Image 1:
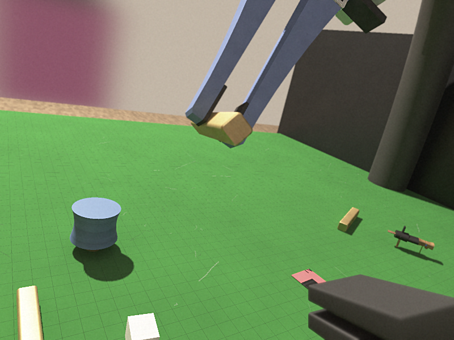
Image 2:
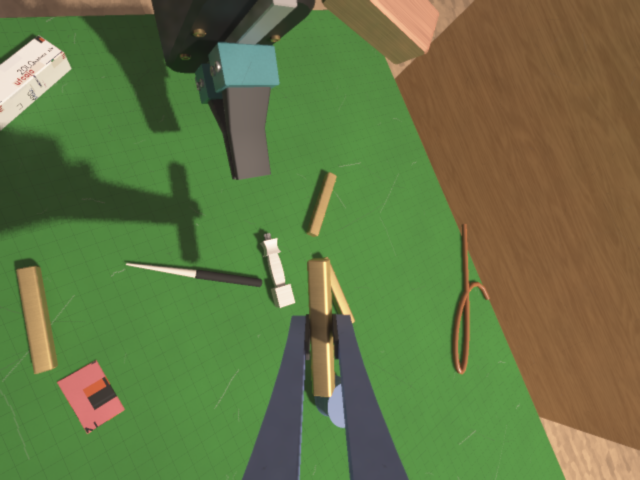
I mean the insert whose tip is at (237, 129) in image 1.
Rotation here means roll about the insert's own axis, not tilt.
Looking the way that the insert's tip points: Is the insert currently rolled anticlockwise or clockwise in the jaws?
anticlockwise

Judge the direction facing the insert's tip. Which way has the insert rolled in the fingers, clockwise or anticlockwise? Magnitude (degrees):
clockwise, 15 deg

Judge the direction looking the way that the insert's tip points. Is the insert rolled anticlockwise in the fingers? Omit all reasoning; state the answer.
yes

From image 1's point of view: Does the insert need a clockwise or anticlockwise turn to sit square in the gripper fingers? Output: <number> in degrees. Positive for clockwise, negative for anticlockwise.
-15
